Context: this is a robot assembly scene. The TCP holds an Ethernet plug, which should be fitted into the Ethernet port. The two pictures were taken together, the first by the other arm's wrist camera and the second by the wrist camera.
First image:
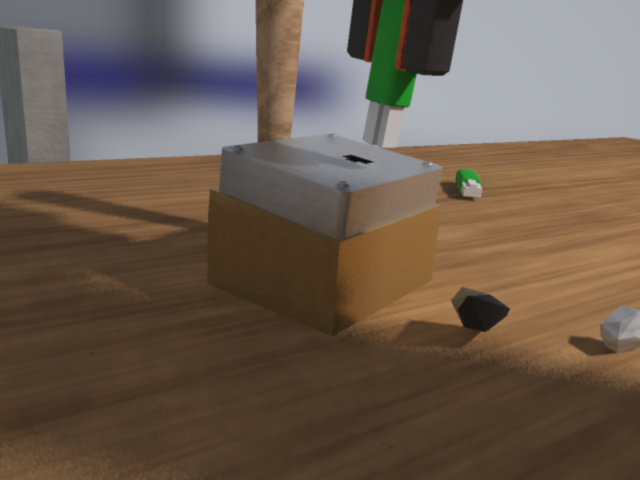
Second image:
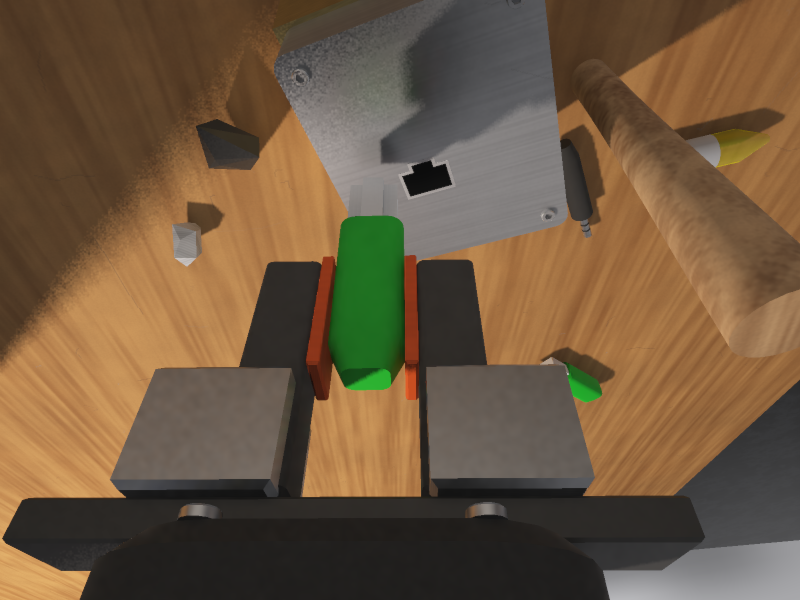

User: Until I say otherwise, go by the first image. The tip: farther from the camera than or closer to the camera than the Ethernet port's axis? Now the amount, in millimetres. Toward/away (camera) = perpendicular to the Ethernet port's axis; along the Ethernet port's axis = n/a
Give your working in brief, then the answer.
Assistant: The first image: tip at [378, 144], Ethernet port at [358, 159]
The second image: tip at [374, 194], Ethernet port at [427, 180]
Let g be the gap along the axis, d the offset away from the first image's camera, and s the offset to the right in the first image
s ≈ 6.8 mm
In the first image it looks 6.6 mm out along the axis: 0.97 g + 0.23 d = 6.6
In the second image it looks -13.5 mm across the axis (right is positive): 0.72 d - 0.7 s = -13.5
Solving: g = 9.7 mm, d = -12.1 mm
Answer: closer, 12.1 mm
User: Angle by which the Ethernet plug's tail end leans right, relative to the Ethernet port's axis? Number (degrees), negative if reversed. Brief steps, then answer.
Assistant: Tip at [378, 144]
30 mm back along its center line: [395, 59]
If it were straight, that would be at [393, 59]
The difference has a component of 2.2 px right
At about 2.87 px/mm, that's 2.2 / 2.87 = 0.8 mm
Its tail end leans asin(0.8 / 30) = 2° that way, so its tip points left
Answer: 2
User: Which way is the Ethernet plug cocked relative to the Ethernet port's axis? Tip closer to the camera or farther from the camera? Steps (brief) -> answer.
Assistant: If it were straight, the Ethernet plug would be seen about 79° from end-on
It's seen about 80° from end-on
Its tail end leans 80 - 79 = 1° farther from the camera, so its tip points closer to the camera
Answer: closer
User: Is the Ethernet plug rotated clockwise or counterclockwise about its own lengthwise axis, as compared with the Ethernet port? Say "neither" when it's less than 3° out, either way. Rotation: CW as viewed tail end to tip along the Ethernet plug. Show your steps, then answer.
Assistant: Across its tip, its midline runs from [369, 143] to [387, 144]
Matched to the Ethernet port, that would run from [372, 144] to [385, 143]
So it's rolled about 18° clockwise
Answer: clockwise
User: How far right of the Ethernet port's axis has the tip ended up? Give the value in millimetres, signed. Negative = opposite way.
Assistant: 6.8
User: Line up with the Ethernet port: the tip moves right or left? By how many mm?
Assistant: left, 6.8 mm
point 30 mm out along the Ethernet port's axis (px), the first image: [370, 81]
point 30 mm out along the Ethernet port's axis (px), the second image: [432, 257]
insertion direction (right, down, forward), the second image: [0.00, -0.76, 0.65]
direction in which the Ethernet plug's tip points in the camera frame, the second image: [0.00, -0.78, 0.63]
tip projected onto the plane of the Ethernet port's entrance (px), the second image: [376, 172]
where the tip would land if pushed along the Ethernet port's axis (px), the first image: [374, 169]
